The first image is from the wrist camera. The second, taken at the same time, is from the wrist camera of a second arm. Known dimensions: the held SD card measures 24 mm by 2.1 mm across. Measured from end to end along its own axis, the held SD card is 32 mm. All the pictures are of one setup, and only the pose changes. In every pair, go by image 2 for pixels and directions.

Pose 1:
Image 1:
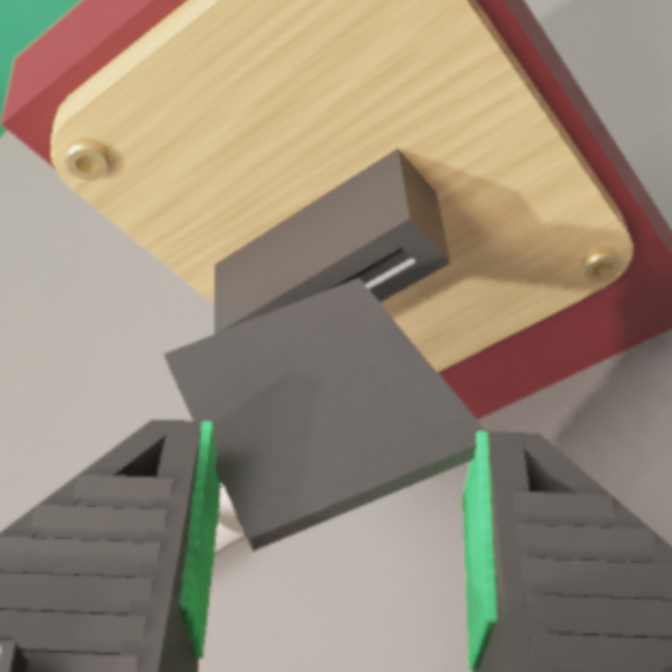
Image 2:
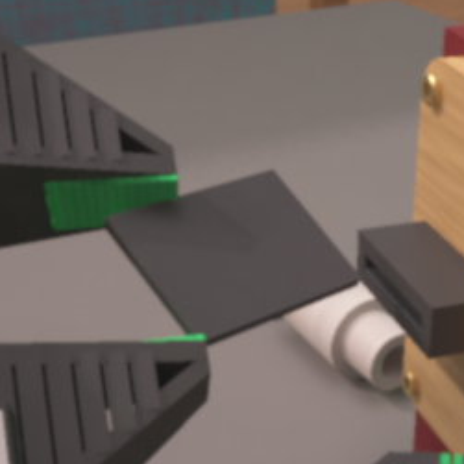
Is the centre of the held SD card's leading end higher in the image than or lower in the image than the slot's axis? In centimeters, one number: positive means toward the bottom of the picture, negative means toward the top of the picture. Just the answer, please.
-1.24
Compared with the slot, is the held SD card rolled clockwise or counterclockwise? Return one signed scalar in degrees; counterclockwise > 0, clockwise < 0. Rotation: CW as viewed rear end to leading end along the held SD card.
-28
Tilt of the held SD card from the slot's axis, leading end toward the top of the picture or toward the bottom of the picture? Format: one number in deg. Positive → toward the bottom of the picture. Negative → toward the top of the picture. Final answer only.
-9

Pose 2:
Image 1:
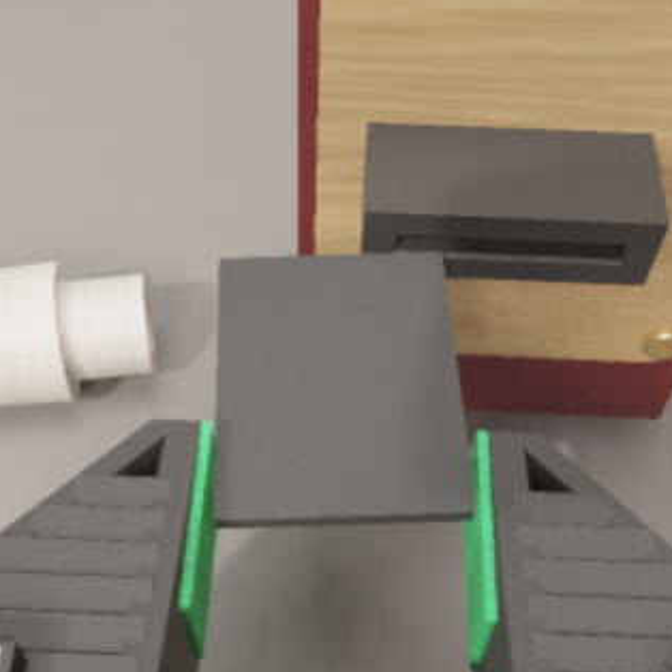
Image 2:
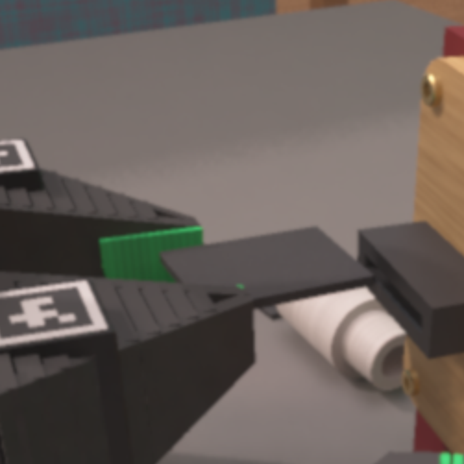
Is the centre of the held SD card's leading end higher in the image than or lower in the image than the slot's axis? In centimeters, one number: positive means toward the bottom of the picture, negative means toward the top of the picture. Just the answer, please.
-0.78
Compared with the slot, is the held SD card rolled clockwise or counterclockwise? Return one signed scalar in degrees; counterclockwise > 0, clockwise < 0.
1
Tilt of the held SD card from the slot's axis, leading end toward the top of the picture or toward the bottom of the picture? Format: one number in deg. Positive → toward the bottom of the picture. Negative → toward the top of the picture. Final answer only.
-2

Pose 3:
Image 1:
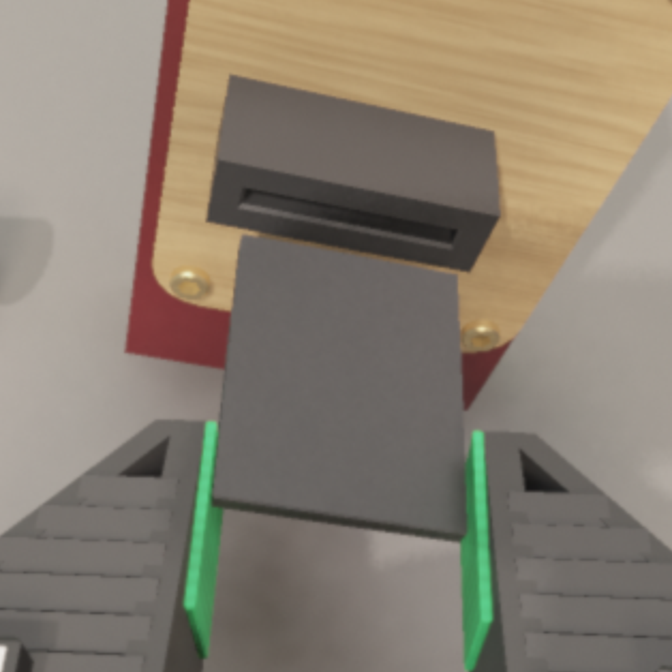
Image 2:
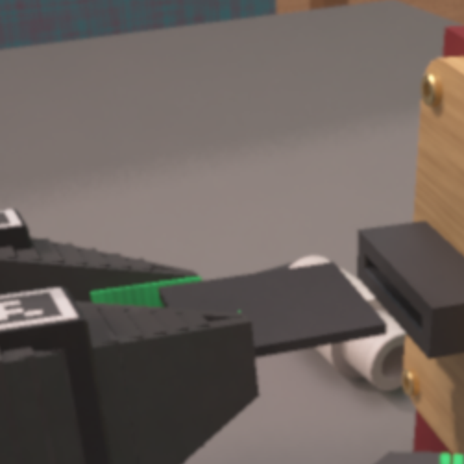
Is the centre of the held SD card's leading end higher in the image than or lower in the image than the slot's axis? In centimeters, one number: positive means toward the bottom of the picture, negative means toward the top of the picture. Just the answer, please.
-0.01
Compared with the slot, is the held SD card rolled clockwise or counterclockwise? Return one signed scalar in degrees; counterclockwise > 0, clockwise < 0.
0
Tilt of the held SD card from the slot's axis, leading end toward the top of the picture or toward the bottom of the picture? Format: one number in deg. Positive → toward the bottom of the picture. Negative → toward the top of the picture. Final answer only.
0

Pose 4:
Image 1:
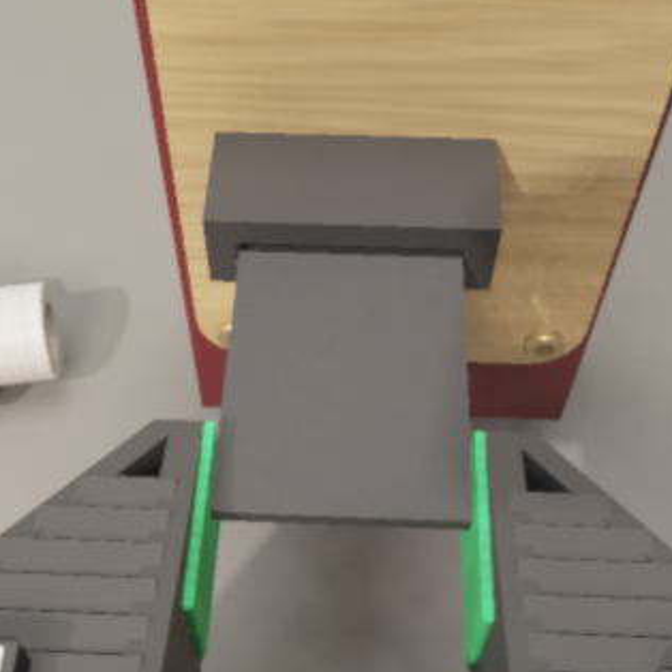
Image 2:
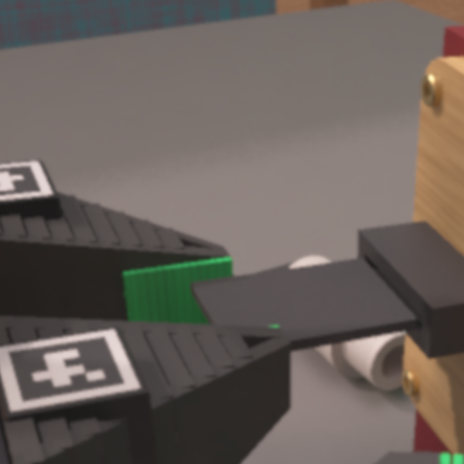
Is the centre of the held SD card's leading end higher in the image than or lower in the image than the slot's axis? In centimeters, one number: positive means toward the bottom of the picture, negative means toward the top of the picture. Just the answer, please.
0.00
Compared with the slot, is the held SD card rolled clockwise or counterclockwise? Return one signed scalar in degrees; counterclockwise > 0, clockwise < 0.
0
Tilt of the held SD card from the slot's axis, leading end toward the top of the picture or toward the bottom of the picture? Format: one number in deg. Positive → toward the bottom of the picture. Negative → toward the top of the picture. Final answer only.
0

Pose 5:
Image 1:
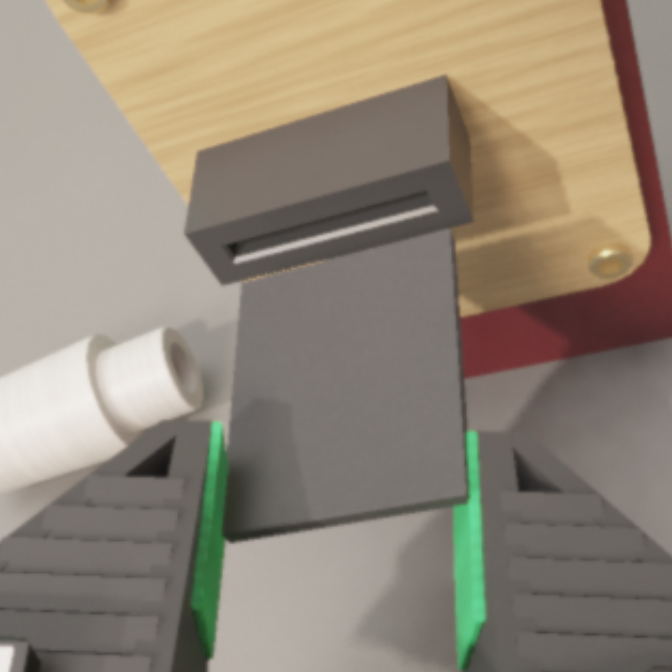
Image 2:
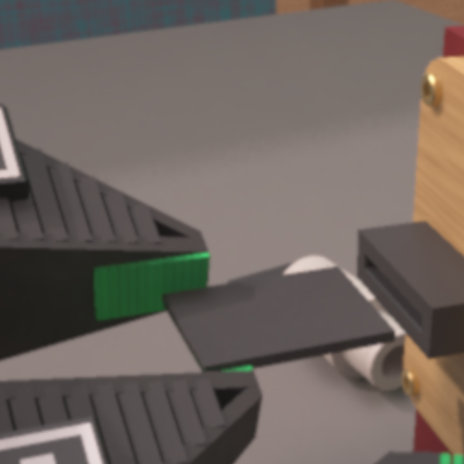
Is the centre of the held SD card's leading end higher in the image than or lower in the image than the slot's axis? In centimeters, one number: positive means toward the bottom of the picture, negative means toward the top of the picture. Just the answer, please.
0.11
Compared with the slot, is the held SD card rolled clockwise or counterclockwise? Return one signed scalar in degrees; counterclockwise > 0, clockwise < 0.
-1
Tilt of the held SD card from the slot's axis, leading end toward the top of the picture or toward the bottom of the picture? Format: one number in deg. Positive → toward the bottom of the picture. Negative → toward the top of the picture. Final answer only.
-1
